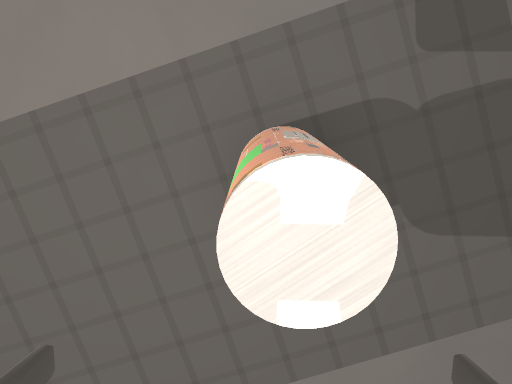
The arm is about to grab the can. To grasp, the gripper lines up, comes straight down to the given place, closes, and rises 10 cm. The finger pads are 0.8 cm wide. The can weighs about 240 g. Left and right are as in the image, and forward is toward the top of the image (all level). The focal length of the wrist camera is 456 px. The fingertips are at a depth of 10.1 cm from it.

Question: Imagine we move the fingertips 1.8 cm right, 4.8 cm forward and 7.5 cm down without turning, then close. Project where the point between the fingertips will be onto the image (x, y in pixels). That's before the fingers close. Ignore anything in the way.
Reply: (306, 122)

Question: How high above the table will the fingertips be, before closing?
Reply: 9.5 cm

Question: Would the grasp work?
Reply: No

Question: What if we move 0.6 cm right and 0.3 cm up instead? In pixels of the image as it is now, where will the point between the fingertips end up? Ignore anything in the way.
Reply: (280, 369)

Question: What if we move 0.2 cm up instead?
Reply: (253, 367)

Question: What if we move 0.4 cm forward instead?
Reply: (253, 347)
